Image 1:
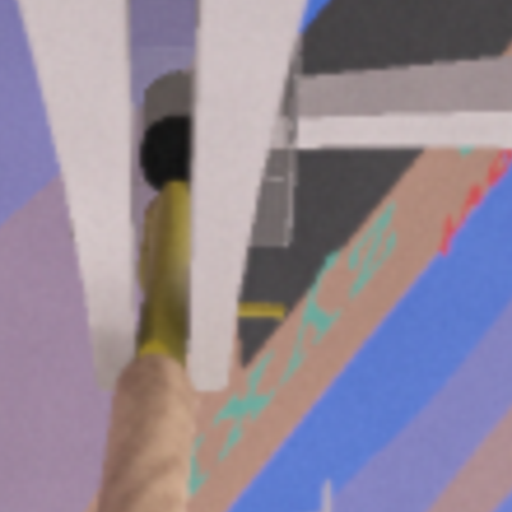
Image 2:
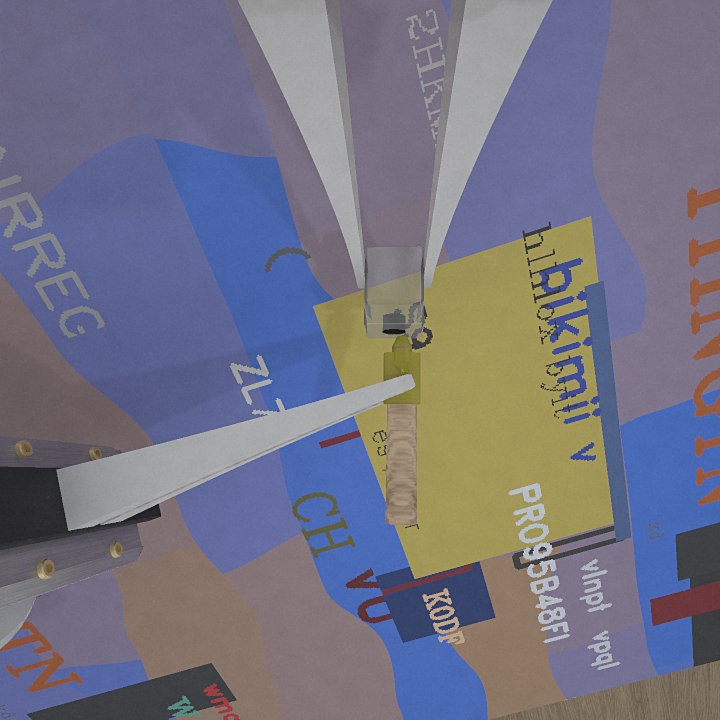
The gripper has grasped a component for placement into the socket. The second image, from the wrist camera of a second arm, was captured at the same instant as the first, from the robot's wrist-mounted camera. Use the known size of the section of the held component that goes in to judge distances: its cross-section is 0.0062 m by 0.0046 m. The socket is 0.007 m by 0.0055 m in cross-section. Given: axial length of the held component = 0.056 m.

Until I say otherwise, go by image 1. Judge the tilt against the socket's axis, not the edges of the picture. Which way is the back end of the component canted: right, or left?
It's canted left.
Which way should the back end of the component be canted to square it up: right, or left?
It should be canted right.
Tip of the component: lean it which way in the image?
Left
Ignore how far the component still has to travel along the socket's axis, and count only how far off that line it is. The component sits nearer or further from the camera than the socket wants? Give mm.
Further, 2.5 mm.
